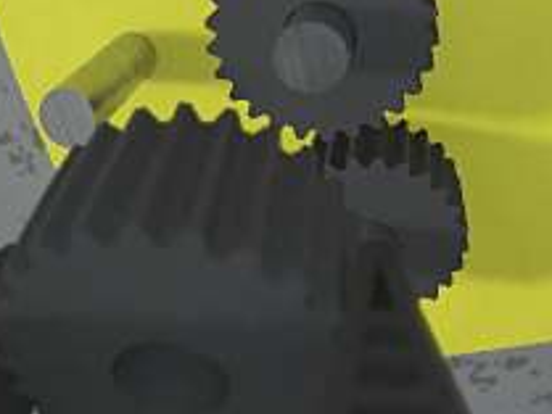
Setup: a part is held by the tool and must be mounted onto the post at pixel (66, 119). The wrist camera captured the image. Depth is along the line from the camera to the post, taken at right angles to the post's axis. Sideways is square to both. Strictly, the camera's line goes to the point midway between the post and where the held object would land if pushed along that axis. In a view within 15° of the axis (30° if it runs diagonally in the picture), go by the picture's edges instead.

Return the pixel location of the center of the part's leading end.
(200, 249)
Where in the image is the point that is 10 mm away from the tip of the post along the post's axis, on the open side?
(41, 144)
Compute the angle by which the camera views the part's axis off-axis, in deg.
43
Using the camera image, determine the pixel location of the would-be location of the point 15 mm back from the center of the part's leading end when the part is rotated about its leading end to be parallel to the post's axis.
(168, 330)
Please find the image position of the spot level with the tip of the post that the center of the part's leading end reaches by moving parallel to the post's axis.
(249, 139)
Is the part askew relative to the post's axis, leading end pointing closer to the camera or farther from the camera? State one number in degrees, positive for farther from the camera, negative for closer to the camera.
-1
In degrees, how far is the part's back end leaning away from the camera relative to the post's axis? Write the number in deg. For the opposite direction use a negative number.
1
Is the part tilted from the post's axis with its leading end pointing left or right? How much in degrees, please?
6° left
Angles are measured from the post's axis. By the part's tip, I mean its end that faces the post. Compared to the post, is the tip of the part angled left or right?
Left.
